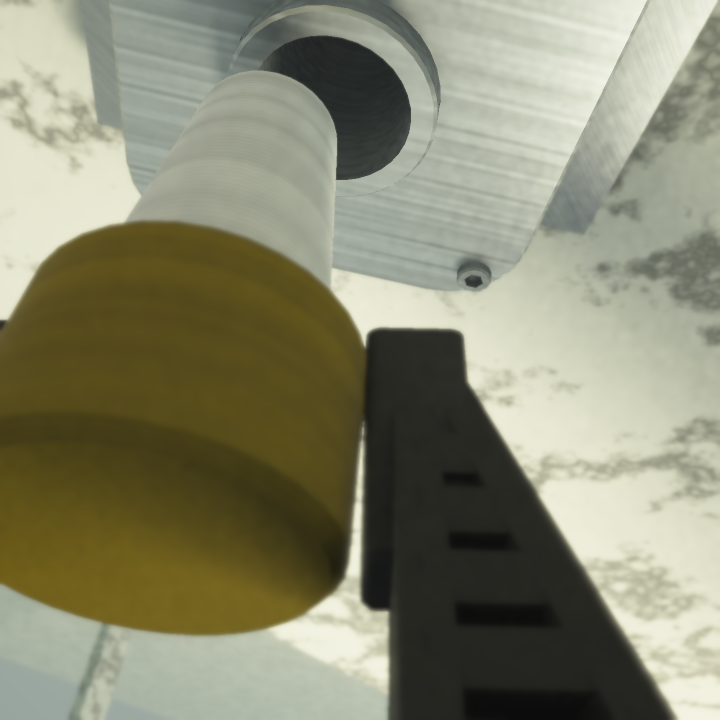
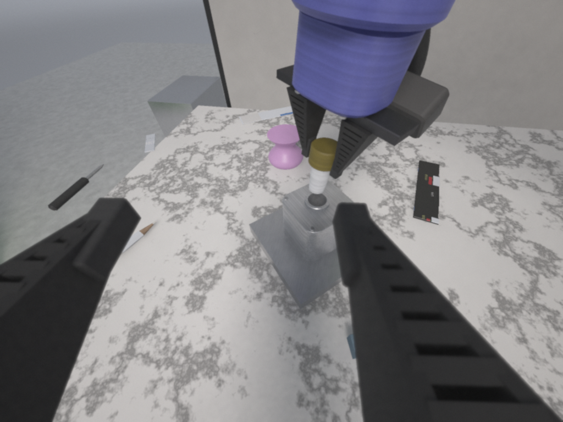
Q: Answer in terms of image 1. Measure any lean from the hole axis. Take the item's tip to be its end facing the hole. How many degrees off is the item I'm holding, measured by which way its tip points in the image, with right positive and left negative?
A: -2°

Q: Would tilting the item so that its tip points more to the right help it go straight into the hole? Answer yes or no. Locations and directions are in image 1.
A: yes

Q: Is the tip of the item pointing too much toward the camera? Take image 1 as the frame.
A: No

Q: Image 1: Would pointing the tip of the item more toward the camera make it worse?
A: No

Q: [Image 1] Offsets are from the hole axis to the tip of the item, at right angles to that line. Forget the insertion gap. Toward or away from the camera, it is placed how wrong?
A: Too much toward the camera

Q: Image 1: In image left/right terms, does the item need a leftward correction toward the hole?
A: No

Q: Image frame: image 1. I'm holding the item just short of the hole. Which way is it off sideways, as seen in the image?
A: Left.
